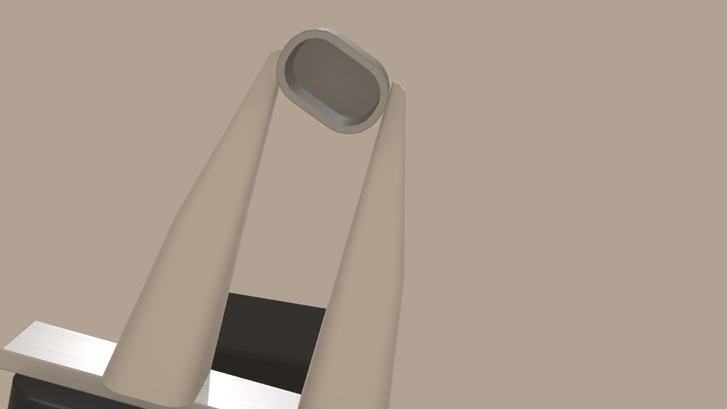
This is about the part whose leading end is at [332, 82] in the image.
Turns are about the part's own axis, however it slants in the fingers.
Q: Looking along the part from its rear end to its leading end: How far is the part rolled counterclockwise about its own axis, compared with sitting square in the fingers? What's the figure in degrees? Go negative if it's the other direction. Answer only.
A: 20
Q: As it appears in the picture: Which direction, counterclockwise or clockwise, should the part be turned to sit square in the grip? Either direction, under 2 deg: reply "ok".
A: counterclockwise
